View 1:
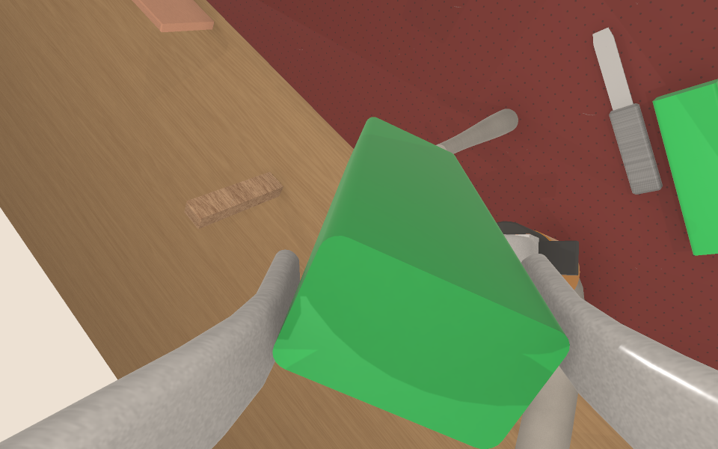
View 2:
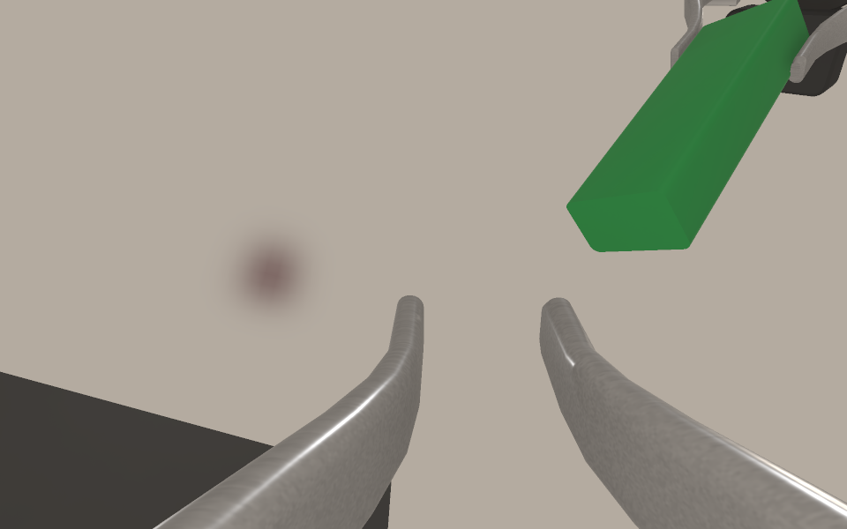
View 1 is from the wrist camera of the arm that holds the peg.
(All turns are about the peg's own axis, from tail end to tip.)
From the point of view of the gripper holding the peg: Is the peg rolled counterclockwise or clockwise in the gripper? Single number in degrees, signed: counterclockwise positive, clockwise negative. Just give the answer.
-24
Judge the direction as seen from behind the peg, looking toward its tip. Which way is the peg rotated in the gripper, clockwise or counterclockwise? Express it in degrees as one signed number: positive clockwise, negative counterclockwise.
24
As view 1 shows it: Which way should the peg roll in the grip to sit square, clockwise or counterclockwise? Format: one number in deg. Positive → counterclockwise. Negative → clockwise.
24
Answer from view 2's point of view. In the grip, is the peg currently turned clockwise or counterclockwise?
counterclockwise
